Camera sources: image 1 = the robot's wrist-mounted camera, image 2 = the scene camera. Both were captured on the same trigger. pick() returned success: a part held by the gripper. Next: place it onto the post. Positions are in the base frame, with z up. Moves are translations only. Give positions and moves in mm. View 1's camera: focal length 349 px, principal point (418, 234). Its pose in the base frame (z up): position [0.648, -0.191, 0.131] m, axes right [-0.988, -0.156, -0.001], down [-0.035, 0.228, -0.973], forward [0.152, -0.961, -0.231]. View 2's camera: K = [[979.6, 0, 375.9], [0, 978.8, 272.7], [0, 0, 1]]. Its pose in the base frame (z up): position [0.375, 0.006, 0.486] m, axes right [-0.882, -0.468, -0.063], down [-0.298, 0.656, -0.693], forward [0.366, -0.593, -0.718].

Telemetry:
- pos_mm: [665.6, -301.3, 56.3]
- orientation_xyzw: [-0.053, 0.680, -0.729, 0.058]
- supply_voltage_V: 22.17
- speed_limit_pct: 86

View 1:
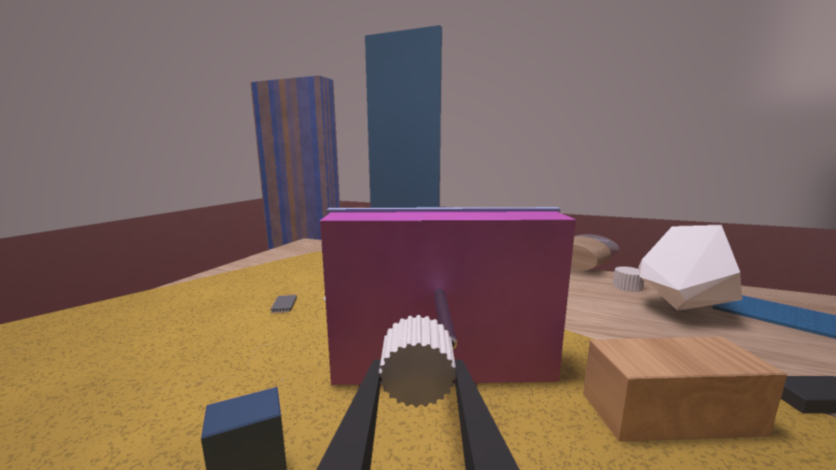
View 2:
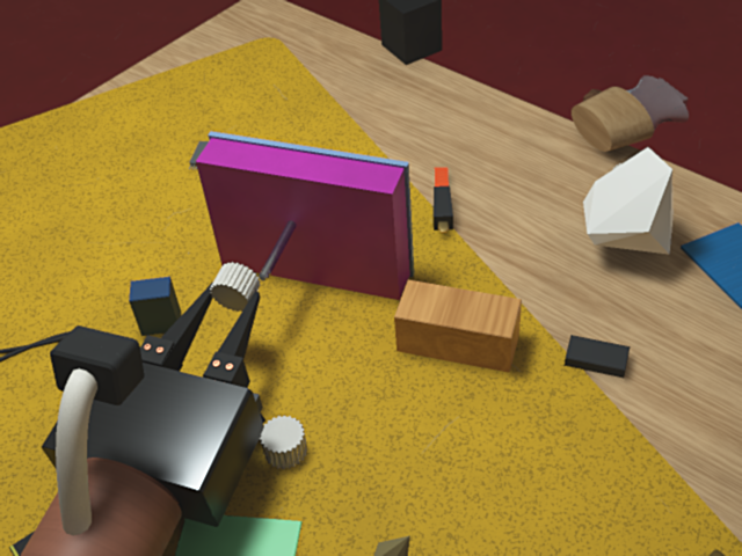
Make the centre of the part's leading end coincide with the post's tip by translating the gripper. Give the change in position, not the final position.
[-11.9, -5.4, -1.8]
